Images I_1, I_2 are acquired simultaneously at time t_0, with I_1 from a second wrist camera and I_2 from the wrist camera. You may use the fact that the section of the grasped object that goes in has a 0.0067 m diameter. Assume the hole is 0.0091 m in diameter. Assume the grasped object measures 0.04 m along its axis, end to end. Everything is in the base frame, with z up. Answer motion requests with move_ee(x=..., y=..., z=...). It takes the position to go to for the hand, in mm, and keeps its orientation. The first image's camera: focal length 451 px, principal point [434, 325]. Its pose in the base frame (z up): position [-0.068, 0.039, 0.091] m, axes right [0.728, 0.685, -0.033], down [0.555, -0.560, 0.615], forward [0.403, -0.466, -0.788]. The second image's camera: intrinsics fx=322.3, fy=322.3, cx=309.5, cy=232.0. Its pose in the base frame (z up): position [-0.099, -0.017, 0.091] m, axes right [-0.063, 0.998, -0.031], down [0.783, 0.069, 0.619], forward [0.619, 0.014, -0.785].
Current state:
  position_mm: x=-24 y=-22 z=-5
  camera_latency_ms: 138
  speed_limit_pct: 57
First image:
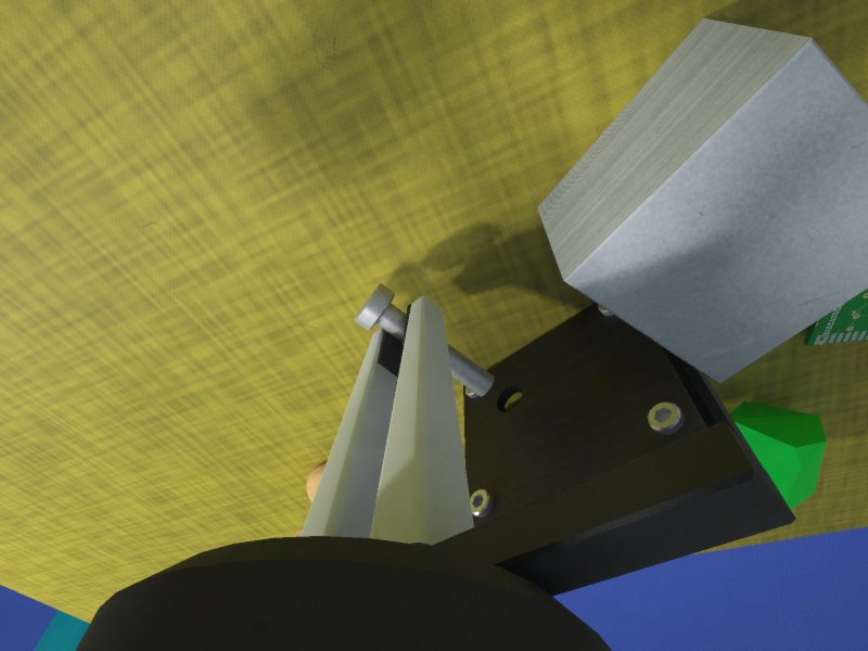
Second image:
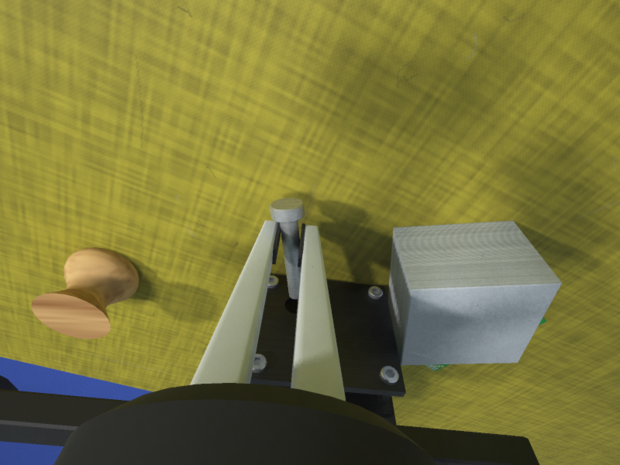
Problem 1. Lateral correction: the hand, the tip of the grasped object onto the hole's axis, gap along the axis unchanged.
move_ee(x=-24, y=-22, z=-8)
